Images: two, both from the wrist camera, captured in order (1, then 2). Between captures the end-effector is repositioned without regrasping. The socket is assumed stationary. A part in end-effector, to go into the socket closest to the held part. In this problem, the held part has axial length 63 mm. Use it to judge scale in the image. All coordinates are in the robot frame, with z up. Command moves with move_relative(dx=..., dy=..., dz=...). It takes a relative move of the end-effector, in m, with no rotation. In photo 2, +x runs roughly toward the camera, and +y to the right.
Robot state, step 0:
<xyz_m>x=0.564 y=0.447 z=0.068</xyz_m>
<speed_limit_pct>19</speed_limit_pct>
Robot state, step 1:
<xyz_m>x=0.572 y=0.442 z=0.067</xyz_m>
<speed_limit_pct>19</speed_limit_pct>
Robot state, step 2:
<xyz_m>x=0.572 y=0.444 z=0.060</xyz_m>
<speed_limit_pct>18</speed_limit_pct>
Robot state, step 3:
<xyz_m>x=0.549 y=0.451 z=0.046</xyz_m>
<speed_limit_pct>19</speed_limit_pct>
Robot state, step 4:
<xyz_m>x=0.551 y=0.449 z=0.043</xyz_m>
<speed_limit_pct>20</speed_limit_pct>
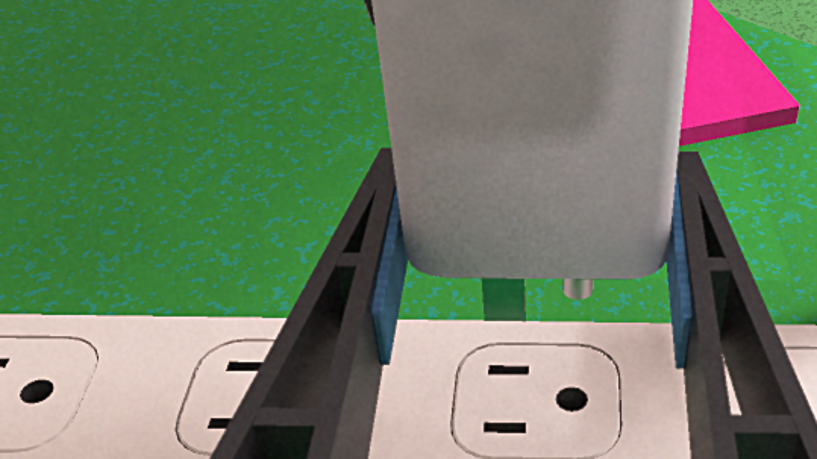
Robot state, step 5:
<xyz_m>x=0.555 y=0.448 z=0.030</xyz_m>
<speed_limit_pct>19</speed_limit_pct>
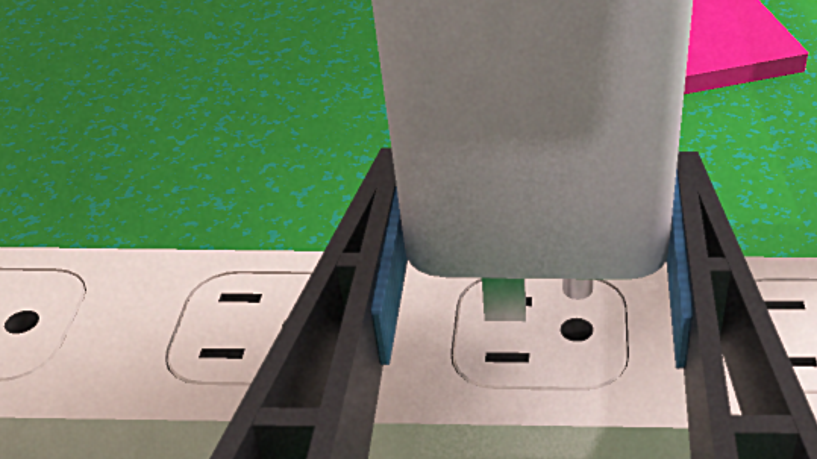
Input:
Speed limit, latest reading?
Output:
19%
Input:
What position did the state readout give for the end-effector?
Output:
x=0.555 y=0.448 z=0.030
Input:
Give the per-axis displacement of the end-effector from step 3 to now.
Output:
x=0.006 y=-0.003 z=-0.016
